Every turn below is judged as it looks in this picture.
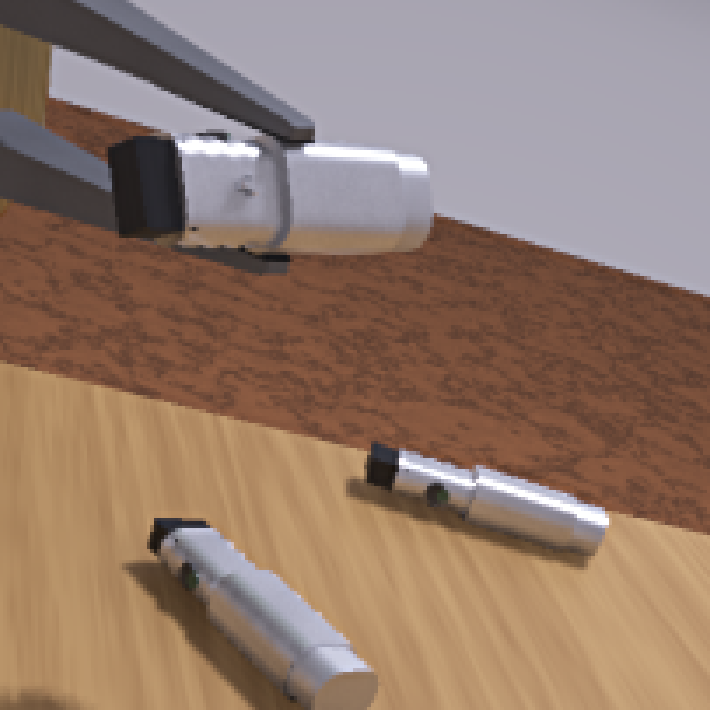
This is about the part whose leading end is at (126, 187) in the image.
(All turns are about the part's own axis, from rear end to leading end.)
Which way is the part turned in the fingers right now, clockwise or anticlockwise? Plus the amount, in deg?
anticlockwise, 28°
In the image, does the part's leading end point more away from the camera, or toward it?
toward
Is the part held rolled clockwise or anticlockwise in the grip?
anticlockwise
